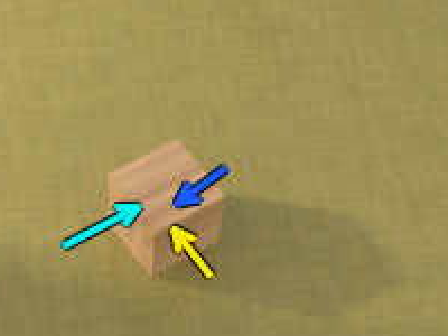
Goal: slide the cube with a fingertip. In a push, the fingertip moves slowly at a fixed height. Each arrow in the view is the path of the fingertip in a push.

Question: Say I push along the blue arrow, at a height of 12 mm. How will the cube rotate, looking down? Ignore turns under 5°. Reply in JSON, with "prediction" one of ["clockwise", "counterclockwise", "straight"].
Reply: {"prediction": "straight"}
